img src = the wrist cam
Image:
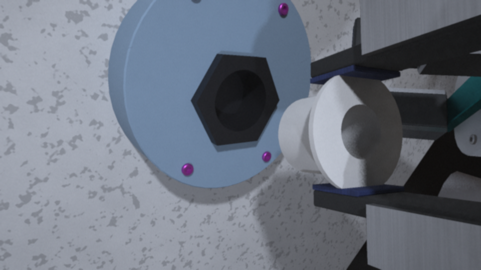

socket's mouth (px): (241, 101)
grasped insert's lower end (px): (309, 135)
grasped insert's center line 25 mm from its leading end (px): (360, 131)
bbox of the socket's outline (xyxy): [215, 69, 266, 131]
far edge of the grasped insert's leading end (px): (337, 142)
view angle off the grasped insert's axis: 39 deg
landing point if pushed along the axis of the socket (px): (238, 110)
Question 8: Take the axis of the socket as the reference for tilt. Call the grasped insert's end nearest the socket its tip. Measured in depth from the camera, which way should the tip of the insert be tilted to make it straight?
Toward the camera
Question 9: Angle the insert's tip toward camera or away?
toward
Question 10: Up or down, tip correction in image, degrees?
Up 15°
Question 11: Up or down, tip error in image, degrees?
Down 15°
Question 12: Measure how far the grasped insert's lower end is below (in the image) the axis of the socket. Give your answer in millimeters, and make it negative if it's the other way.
5
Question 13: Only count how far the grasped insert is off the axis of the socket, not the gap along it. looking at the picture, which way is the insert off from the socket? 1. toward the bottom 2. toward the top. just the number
1
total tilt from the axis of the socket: 20 deg
